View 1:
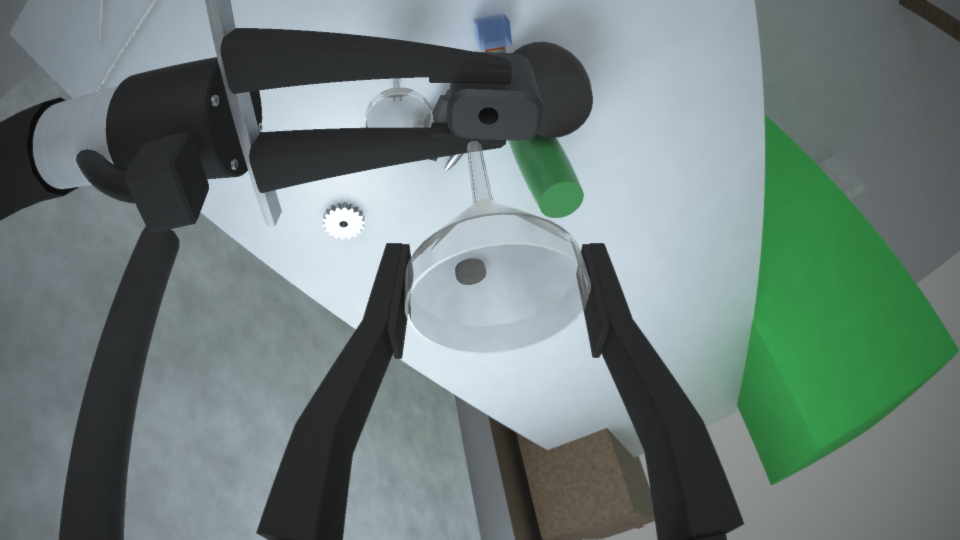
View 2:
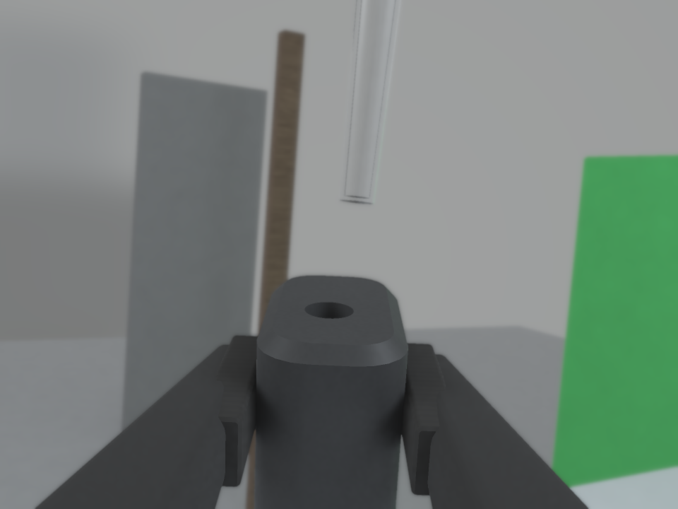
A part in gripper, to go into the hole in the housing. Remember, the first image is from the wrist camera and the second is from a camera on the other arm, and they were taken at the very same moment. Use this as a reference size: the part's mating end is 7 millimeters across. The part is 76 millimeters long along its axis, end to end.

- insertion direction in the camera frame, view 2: [-0.05, 0.97, 0.26]
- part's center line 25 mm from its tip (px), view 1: (480, 186)

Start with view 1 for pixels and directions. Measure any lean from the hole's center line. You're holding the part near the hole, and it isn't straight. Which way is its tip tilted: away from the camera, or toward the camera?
toward

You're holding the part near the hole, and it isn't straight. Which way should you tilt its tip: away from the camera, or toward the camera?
away
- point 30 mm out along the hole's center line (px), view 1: (489, 152)

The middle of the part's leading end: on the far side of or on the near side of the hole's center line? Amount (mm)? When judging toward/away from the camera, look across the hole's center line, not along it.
far side, 3.3 mm

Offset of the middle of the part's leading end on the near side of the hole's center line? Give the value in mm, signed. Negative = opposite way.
-3.3

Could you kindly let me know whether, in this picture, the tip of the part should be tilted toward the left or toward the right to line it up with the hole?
The tip should be tilted toward the right.

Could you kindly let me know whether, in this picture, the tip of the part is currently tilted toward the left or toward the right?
The tip is tilted toward the left.
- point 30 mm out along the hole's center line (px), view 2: (337, 133)
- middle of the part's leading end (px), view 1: (474, 146)
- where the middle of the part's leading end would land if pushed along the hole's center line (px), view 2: (350, 322)
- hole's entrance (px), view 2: (329, 310)
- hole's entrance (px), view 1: (488, 116)
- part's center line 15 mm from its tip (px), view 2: (367, 104)
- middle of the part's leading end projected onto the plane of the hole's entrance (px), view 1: (474, 122)
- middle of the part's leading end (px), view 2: (356, 202)

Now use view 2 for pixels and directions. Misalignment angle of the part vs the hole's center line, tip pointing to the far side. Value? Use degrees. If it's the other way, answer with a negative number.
-6

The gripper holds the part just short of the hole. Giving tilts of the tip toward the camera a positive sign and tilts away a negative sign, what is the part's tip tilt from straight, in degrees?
+6°

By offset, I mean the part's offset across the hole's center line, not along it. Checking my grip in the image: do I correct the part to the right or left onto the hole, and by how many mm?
Left, 3.6 mm

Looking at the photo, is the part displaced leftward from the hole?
No
